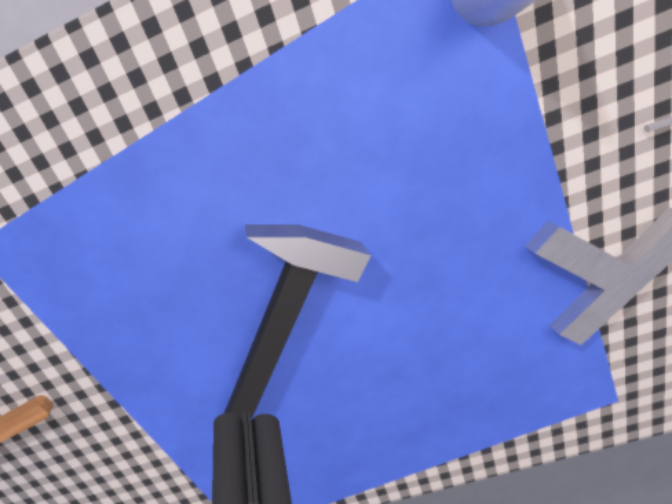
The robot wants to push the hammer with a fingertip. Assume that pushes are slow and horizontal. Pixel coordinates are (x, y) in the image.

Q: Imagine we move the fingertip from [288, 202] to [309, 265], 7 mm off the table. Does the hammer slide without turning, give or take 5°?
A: Yes.
